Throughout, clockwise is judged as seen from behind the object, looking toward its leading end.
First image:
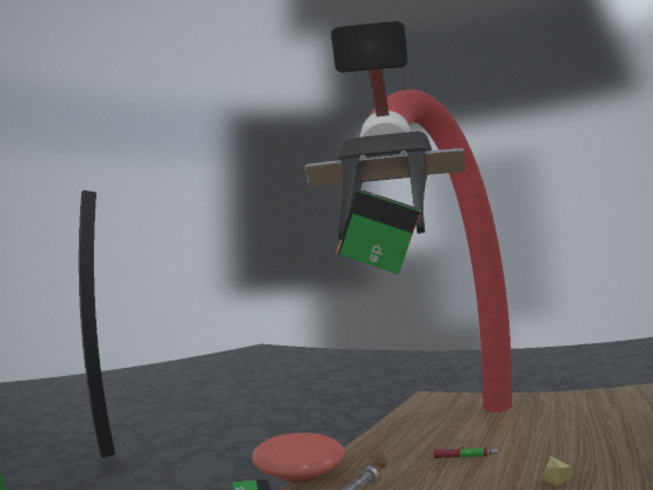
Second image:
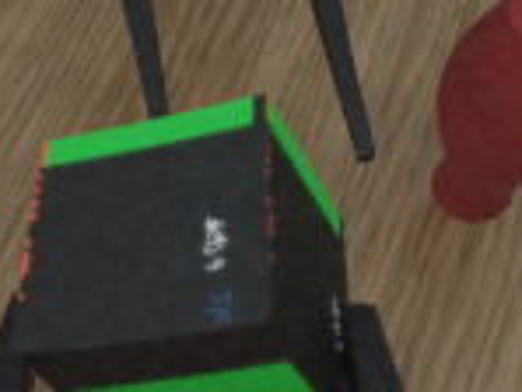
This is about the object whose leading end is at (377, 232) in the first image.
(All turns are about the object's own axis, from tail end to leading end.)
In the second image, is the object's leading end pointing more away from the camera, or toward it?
Away
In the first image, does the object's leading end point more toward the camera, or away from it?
Toward
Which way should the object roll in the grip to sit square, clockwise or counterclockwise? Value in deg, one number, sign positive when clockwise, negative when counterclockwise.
24
